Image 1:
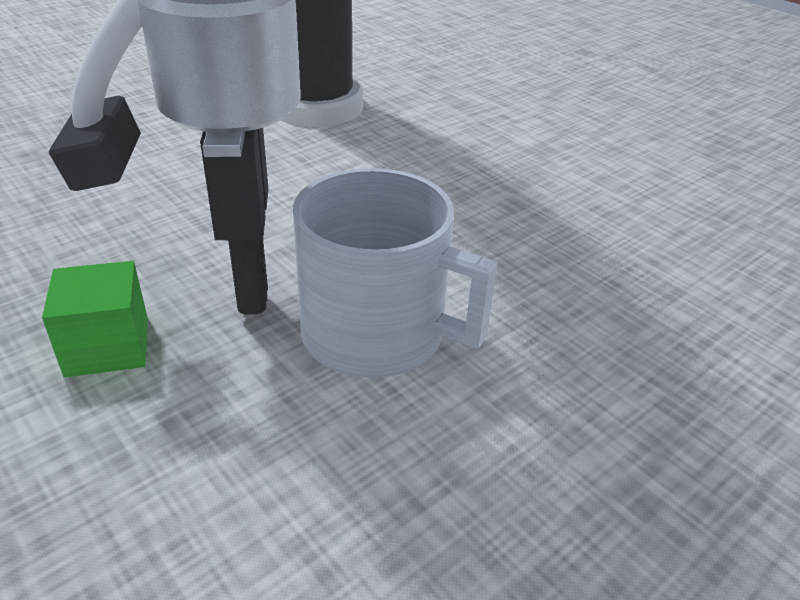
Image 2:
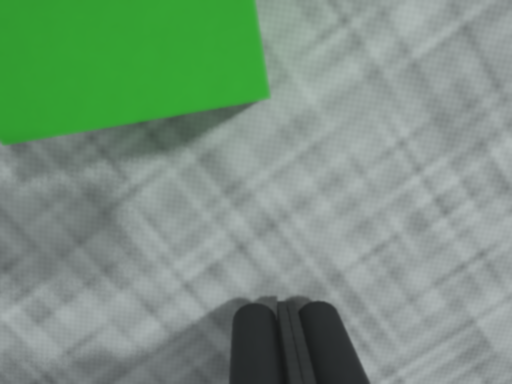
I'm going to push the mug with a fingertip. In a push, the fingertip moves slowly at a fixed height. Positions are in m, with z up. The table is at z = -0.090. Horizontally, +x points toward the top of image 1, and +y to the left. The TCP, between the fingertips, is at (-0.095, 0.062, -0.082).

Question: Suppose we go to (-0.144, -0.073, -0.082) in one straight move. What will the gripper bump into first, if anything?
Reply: The mug
